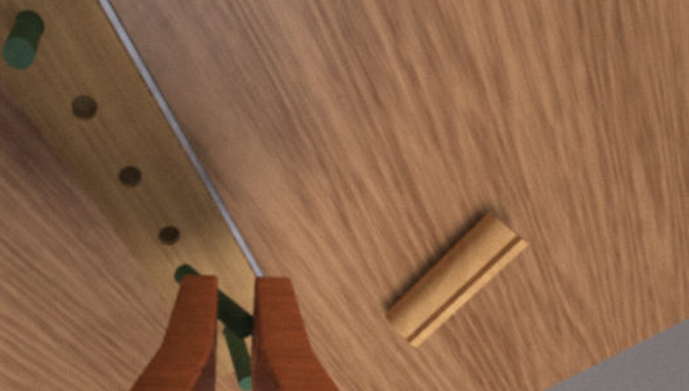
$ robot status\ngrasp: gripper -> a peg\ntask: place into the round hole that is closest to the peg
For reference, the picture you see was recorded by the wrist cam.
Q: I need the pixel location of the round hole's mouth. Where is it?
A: (169, 235)

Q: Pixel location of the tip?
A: (183, 274)

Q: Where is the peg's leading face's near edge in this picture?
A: (181, 265)

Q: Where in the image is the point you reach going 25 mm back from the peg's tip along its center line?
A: (236, 319)

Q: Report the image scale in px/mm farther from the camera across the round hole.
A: 3.2

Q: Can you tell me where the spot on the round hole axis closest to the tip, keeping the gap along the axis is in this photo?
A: (175, 263)

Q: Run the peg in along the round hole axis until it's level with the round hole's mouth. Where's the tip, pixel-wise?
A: (177, 246)

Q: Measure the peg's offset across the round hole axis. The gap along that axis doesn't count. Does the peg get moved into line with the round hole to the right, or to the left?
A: left

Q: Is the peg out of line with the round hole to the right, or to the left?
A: right

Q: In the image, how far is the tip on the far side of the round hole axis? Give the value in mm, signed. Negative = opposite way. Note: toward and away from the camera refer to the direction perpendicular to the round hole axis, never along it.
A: 3.8

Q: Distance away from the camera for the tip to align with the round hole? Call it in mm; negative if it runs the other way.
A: -3.8

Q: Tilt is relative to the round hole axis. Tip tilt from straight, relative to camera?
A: 5.4° away from the camera.

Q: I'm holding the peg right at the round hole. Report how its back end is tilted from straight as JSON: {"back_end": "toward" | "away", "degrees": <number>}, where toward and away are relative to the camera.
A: {"back_end": "toward", "degrees": 5.4}

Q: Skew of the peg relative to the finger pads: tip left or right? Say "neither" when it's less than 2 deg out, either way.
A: Left
